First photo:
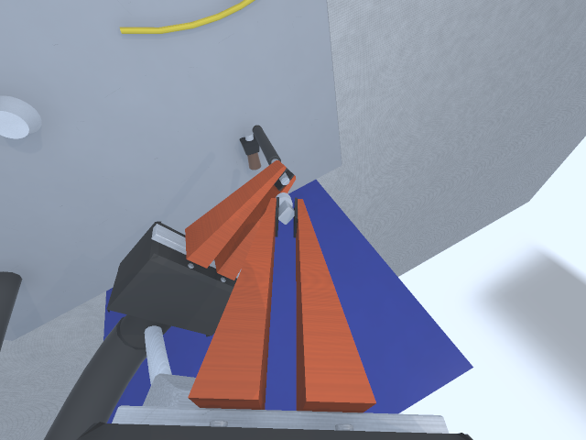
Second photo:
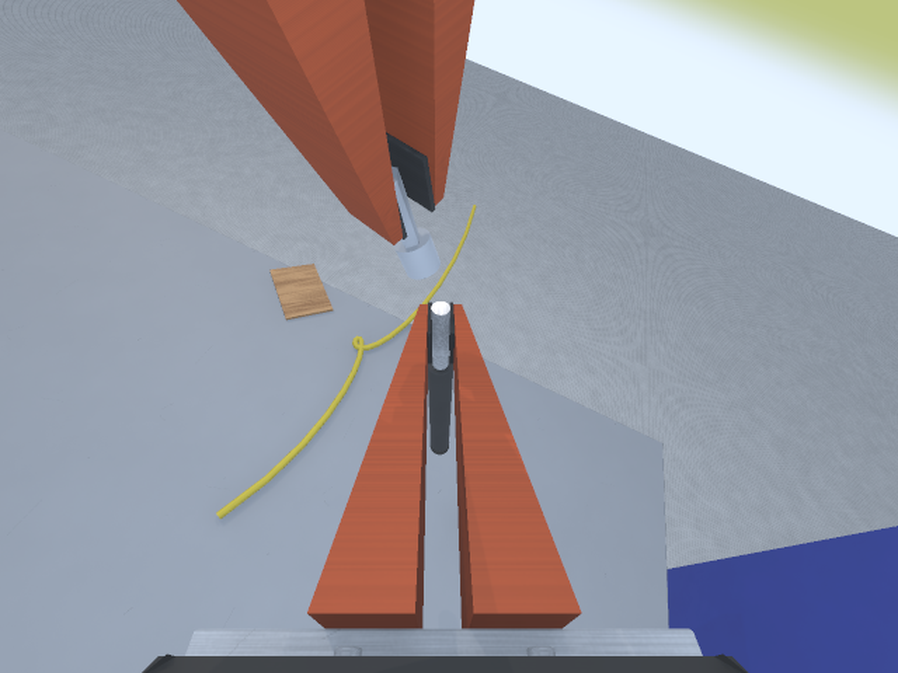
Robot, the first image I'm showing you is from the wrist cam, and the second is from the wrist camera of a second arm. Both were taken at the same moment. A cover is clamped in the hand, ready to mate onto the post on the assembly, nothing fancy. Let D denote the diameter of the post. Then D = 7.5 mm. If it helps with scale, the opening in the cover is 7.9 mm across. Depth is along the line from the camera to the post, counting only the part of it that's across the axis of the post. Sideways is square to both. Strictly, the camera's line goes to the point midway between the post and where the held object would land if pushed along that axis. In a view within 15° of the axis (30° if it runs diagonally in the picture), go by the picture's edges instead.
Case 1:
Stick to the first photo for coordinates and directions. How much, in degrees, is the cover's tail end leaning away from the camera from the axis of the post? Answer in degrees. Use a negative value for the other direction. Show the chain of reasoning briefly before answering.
If it were straight, the cover would be seen about 36° from end-on
It's seen about 19° from end-on
Its tail end leans 36 - 19 = 17° towards the camera, so its leading end points away from the camera
Final answer: -17
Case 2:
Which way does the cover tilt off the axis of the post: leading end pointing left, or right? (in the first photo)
Right
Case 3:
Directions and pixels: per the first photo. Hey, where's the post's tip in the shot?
(285, 181)
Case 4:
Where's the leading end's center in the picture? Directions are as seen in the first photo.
(283, 200)
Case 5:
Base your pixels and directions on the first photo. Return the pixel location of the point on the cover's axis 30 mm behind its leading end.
(286, 214)
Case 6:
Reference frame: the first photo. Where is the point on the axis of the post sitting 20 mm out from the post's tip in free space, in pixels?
(292, 193)
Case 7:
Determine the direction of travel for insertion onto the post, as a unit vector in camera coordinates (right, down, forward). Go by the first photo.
[-0.26, -0.58, 0.77]
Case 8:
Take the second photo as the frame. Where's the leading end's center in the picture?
(423, 267)
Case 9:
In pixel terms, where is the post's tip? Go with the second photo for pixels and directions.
(440, 308)
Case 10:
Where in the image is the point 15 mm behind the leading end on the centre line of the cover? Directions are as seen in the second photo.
(407, 229)
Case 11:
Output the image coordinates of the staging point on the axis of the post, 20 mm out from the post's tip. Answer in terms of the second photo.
(441, 269)
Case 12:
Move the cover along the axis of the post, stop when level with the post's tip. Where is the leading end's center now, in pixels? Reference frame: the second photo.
(425, 321)
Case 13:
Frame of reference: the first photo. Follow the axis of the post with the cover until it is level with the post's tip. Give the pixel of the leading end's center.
(275, 182)
